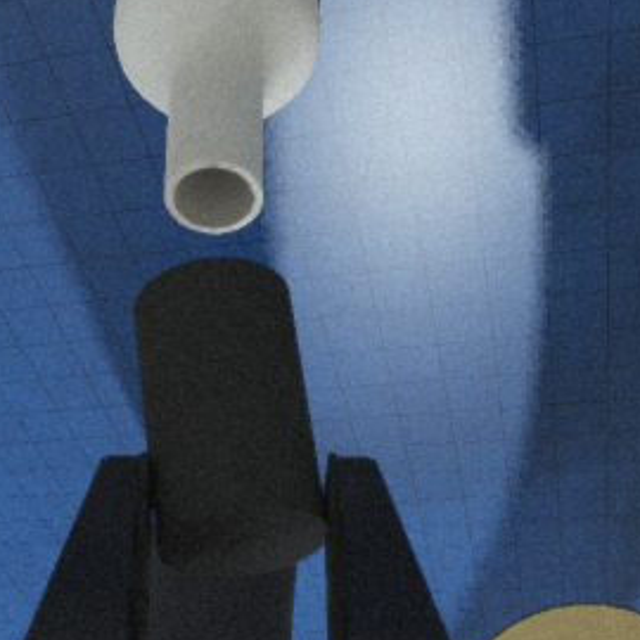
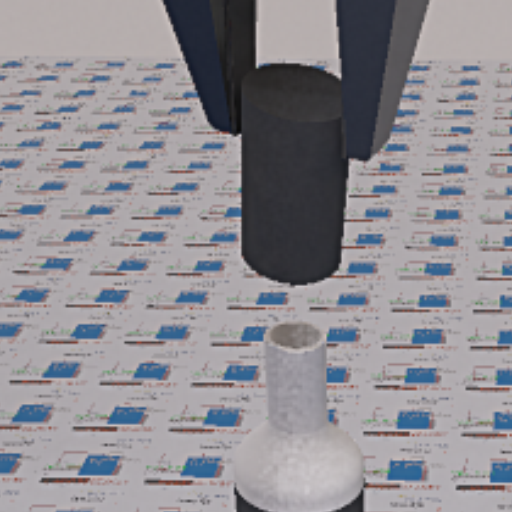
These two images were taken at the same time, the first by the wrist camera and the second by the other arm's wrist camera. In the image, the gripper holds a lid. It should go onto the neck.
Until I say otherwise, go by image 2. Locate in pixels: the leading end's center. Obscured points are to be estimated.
[291, 255]

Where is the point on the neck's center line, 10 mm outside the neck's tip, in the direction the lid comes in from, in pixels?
[293, 281]

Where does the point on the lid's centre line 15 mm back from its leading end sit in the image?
[295, 171]

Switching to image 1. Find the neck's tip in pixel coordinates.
[213, 198]

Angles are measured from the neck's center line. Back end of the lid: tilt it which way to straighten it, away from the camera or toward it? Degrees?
Toward the camera, 7°

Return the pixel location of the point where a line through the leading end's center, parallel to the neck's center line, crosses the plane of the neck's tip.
[213, 201]

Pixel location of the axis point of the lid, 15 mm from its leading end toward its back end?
[228, 428]

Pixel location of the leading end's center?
[211, 303]

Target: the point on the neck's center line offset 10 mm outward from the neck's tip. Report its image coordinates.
[212, 266]

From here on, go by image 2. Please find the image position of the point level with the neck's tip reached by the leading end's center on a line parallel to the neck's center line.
[294, 336]

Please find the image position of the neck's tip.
[295, 335]

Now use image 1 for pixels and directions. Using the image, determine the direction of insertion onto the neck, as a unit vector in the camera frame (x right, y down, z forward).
[0.01, -0.87, 0.50]
